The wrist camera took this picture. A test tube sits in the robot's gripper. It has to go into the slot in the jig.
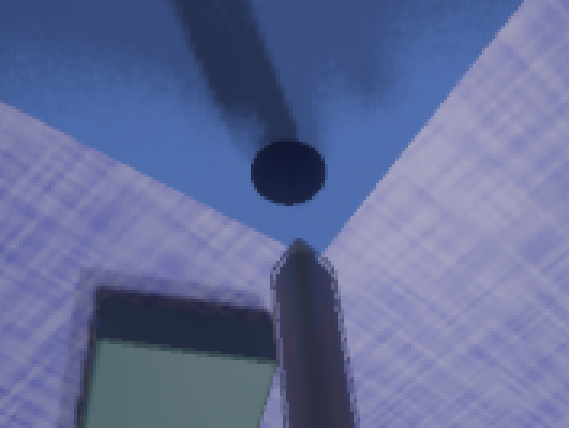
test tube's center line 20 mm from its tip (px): (311, 339)
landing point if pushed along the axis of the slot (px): (294, 208)
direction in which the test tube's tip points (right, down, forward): [-0.19, -0.66, 0.73]
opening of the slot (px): (288, 173)
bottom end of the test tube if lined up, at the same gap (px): (293, 209)
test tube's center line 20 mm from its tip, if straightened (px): (311, 339)

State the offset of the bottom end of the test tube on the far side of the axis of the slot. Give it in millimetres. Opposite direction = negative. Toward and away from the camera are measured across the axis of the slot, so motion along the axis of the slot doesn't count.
6

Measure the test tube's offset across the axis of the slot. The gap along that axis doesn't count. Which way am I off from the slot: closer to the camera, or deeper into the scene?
Deeper into the scene.
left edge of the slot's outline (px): (250, 176)
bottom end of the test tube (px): (299, 244)
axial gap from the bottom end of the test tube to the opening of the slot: 9 mm
